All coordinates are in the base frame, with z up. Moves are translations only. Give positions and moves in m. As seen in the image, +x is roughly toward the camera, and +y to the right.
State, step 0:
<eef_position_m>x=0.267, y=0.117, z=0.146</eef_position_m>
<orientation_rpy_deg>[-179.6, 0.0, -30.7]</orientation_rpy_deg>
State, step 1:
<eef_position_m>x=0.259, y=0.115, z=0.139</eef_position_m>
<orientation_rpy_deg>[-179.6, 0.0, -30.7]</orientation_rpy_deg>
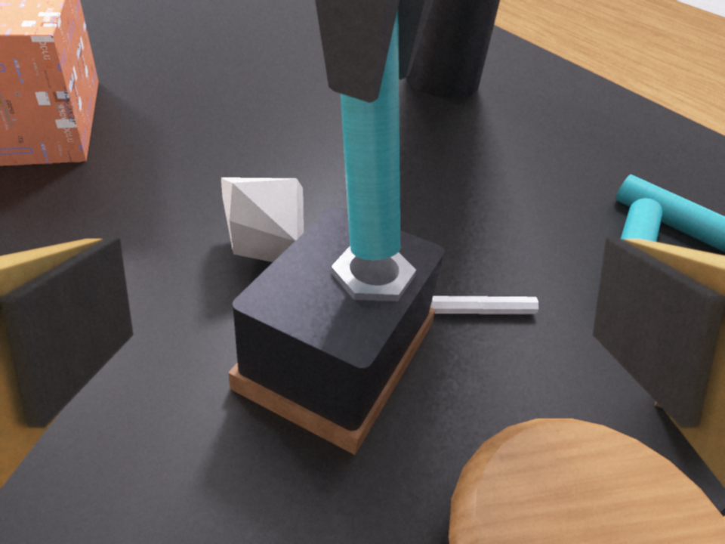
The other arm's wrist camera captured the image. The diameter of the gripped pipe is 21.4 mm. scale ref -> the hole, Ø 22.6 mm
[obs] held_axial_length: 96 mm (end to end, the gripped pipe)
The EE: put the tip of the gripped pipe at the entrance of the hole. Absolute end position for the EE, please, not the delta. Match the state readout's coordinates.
x=0.256, y=0.116, z=0.125
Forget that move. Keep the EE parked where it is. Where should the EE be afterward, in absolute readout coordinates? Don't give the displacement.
x=0.259, y=0.115, z=0.139
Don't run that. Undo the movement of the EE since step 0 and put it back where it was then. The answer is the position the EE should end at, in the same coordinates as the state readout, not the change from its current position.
x=0.267, y=0.117, z=0.146
